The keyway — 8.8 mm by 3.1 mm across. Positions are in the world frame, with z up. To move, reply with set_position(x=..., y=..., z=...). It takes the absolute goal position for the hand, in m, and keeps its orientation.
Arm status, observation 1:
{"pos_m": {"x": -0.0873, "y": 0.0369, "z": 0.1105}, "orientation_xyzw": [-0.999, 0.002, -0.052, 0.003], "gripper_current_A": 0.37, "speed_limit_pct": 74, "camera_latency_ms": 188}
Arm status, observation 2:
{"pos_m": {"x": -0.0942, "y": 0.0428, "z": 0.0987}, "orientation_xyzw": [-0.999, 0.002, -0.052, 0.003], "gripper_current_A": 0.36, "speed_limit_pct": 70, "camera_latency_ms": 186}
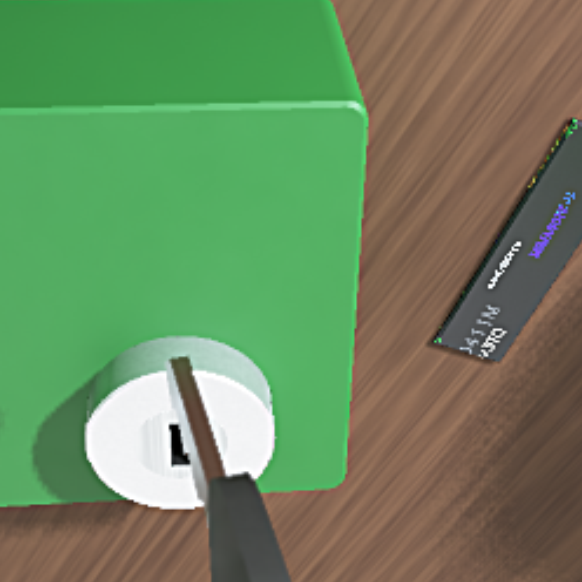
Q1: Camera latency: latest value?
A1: 186 ms
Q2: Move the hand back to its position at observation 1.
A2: set_position(x=-0.0873, y=0.0369, z=0.1105)
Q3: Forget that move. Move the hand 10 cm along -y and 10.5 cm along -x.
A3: set_position(x=-0.1992, y=-0.0572, z=0.0987)
